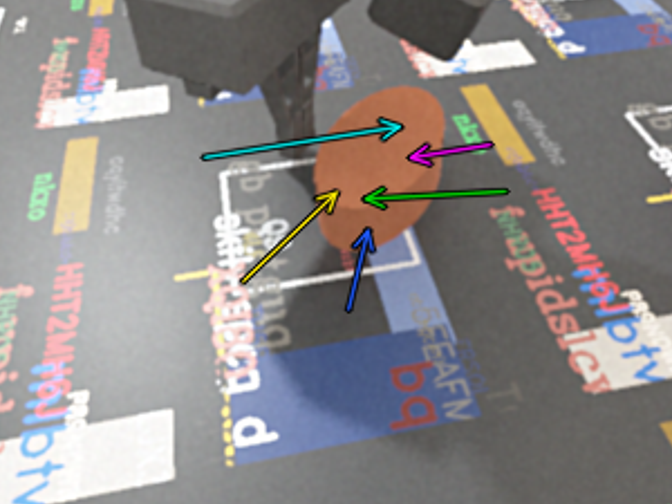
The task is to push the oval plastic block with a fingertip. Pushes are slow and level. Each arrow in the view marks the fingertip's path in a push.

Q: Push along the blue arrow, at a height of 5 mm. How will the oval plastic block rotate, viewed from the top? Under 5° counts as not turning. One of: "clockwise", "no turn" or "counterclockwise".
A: no turn
